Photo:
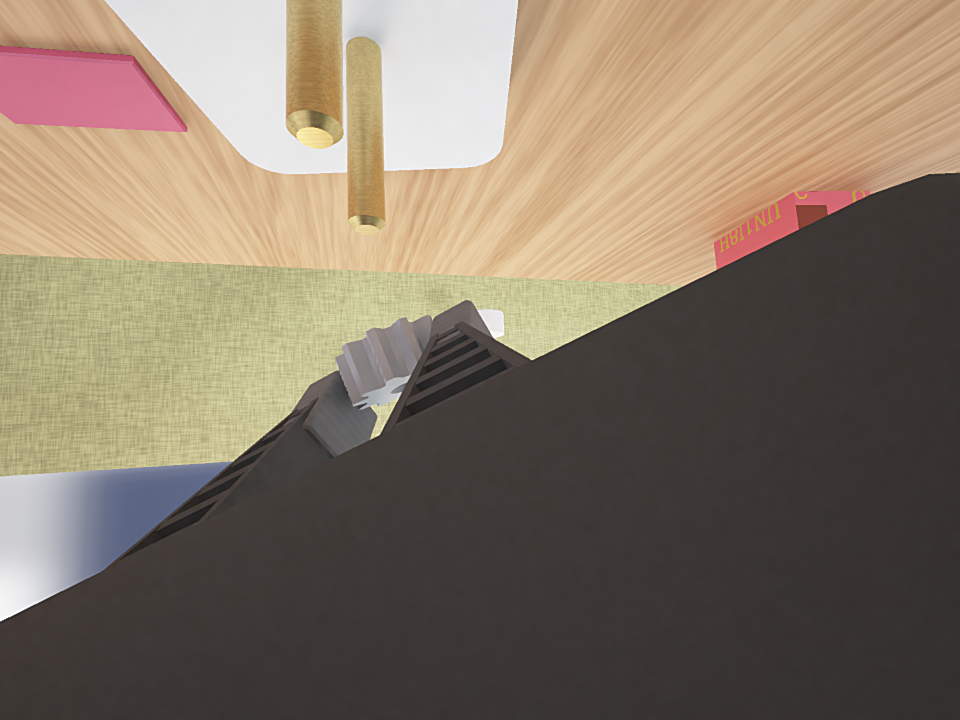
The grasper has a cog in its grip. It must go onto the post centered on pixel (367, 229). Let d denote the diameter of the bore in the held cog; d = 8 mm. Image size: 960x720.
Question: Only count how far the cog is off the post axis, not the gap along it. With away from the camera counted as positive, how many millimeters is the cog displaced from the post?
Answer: 13 mm
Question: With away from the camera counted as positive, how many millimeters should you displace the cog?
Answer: -13 mm
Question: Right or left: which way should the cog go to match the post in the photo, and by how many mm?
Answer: Left, 4 mm
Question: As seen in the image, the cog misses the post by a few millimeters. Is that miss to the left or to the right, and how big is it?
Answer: To the right, 4 mm
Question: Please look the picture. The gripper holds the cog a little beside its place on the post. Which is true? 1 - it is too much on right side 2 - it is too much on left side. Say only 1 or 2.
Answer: 1
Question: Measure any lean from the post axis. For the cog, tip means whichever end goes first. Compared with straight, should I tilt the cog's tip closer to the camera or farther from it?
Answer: Closer to the camera.
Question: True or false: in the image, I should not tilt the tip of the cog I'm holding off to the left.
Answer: True
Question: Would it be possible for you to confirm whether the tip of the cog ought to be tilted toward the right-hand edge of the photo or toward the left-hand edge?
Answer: It ought to be tilted toward the right-hand edge.
